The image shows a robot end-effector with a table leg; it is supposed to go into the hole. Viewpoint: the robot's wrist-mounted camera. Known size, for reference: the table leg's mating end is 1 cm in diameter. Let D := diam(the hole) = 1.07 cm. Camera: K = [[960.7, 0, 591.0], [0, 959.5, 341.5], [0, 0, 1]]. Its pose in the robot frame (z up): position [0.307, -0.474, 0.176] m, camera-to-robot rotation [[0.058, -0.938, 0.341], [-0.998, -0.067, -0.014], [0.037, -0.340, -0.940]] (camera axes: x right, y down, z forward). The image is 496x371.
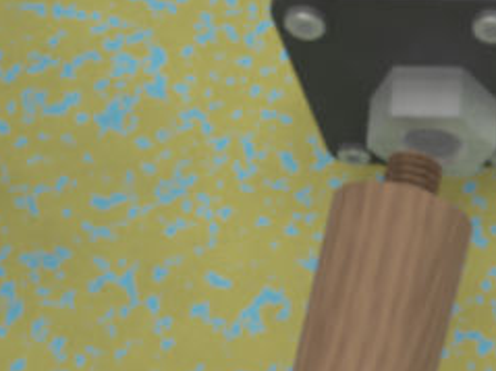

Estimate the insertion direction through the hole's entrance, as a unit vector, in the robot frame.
[1.00, 0.06, 0.00]
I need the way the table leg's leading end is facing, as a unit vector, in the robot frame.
[0.99, -0.10, 0.03]
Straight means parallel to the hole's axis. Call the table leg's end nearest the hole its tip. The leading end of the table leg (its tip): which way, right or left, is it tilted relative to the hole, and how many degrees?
Right, 9°
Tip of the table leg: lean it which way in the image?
Left
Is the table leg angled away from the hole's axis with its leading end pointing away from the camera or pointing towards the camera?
Towards
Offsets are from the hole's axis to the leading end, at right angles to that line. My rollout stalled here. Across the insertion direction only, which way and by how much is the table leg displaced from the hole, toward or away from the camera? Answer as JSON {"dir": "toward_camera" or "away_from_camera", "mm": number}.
{"dir": "toward_camera", "mm": 3.0}
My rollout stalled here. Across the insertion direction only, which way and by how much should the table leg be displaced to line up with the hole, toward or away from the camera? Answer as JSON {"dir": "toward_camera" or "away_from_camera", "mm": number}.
{"dir": "away_from_camera", "mm": 3.0}
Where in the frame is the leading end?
(416, 163)
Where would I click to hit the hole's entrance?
(432, 148)
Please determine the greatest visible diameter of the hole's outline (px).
60 px
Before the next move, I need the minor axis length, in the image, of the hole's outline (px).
31 px
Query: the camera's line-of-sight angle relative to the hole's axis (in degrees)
59°
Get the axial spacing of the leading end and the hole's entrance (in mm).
5.1 mm
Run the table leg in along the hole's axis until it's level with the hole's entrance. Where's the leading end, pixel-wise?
(417, 138)
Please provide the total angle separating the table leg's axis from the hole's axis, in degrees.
9°
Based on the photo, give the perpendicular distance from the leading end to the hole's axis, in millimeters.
4.0 mm
